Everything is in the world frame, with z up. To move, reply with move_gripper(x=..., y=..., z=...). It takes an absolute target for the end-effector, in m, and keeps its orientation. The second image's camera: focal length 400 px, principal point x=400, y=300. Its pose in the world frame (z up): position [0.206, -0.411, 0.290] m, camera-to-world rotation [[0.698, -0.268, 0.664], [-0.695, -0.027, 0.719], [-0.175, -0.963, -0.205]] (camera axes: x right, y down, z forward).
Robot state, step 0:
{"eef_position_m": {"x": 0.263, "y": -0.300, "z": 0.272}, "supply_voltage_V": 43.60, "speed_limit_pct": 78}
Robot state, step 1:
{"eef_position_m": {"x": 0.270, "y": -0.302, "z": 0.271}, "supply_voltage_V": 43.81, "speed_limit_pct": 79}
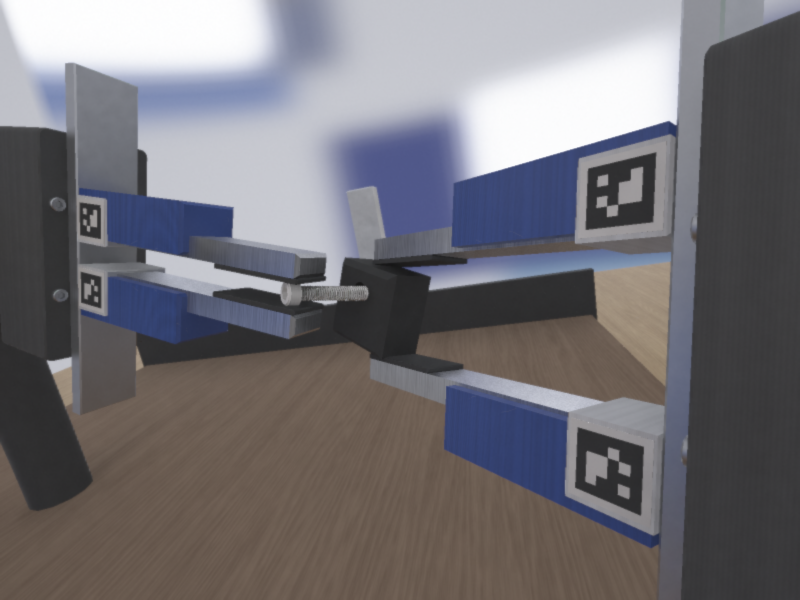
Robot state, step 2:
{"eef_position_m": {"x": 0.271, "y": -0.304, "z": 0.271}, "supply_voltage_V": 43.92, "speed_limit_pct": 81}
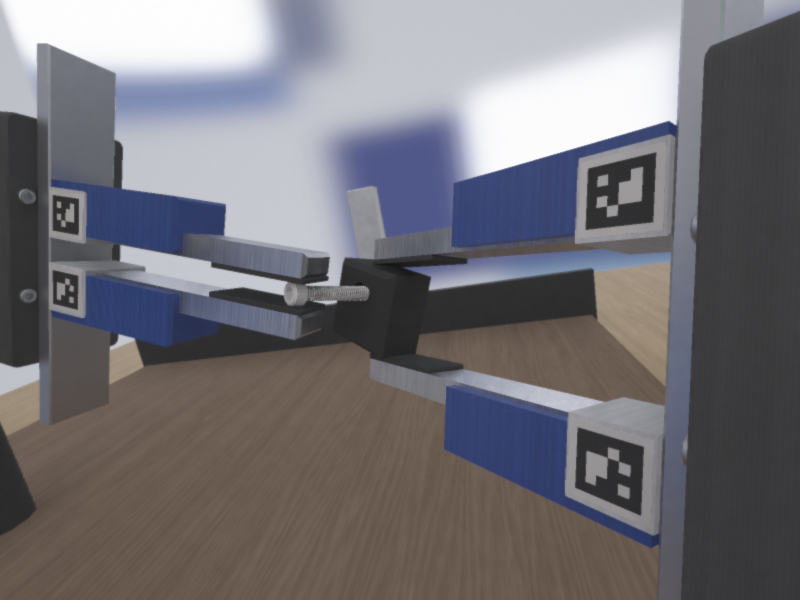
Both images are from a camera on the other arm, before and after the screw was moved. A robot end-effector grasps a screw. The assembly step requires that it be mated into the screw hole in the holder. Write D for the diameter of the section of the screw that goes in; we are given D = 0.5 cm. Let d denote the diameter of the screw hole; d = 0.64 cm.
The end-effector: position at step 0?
{"x": 0.263, "y": -0.300, "z": 0.272}

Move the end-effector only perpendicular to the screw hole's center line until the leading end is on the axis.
move_gripper(x=0.271, y=-0.300, z=0.272)

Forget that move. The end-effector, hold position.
move_gripper(x=0.271, y=-0.304, z=0.271)

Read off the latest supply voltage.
43.92 V
